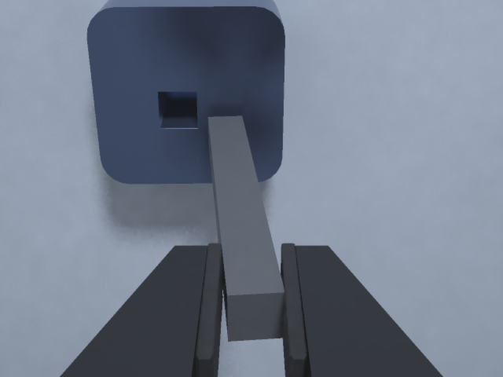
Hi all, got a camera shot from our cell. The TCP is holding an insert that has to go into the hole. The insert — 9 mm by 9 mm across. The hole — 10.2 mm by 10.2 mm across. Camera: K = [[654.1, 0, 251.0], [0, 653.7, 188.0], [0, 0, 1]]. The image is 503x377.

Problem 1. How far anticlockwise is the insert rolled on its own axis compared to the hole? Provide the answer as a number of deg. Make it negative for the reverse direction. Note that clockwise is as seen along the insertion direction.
0
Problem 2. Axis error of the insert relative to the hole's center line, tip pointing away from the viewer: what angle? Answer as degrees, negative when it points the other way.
1
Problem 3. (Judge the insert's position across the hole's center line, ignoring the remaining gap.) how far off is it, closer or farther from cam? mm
farther, 2.9 mm
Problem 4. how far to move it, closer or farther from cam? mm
closer, 2.9 mm
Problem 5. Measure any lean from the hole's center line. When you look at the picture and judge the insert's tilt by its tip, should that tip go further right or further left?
The tip should go further right.
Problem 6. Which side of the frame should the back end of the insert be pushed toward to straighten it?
Left
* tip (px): (225, 132)
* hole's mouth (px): (178, 110)
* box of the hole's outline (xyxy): [157, 91, 197, 128]
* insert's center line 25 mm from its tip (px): (232, 172)
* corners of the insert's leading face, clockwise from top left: (207, 117), (242, 115), (242, 147), (208, 148)
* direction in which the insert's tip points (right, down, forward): [-0.10, -0.44, 0.89]
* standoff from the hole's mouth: 4.3 mm
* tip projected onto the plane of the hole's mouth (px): (225, 126)
